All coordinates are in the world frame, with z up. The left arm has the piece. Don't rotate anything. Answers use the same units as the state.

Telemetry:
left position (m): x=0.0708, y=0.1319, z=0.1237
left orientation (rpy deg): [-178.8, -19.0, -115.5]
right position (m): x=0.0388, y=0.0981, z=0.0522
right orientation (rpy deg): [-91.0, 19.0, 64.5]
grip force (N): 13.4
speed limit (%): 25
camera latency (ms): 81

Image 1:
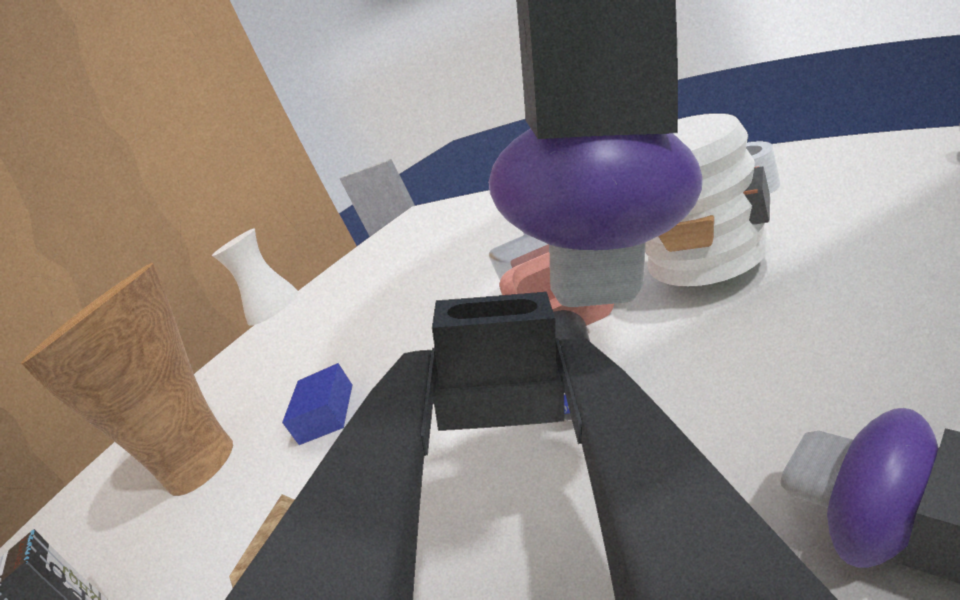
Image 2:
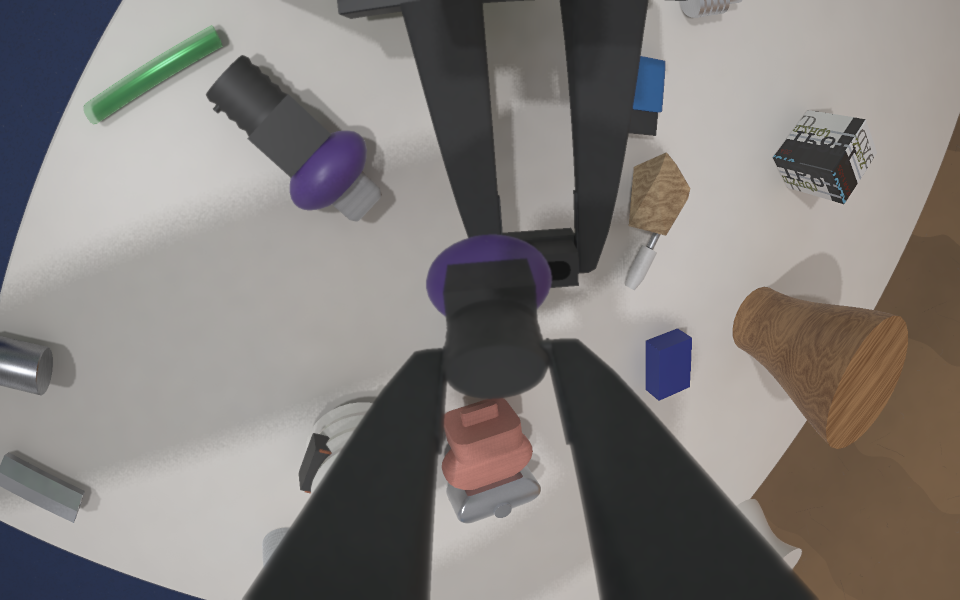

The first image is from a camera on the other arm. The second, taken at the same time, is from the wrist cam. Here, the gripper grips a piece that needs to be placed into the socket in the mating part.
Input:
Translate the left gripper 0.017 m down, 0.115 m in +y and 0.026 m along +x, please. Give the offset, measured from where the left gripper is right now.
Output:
x=0.0260, y=0.1150, z=-0.0170
